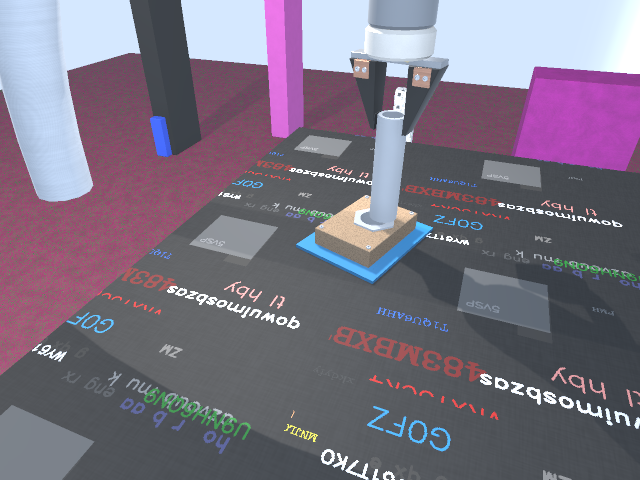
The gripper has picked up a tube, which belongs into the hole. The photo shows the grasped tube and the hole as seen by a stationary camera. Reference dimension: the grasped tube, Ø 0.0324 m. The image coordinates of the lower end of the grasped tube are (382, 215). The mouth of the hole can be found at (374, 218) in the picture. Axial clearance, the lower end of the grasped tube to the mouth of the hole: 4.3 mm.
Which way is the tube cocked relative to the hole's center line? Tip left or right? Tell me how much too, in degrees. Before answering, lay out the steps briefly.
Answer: Tip at (382, 215)
50 mm back along its center line: (386, 178)
If it were straight, that would be at (386, 178)
The difference has a component of 0.1 px right
At about 0.89 px/mm, that's 0.1 / 0.89 = 0.1 mm
Its rear end leans asin(0.1 / 50) = 0° that way
So: 0 degrees
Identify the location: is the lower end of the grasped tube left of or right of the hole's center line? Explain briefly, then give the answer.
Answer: Tip at (382, 215), hole at (374, 218)
Gap along the axis ≈ 4.3 mm
Pushed straight in, it lands at (382, 218)
Its miss has a component of 8.3 px right
Scale that way ≈ 0.84 px/mm
Offset = 8.3 / 0.84 = 9.9 mm
So: Right
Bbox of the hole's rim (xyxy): [360, 211, 388, 225]
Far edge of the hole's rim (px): (375, 211)
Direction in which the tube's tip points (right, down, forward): [0.00, 0.83, 0.55]
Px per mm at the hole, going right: 0.8
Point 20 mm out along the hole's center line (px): (375, 203)
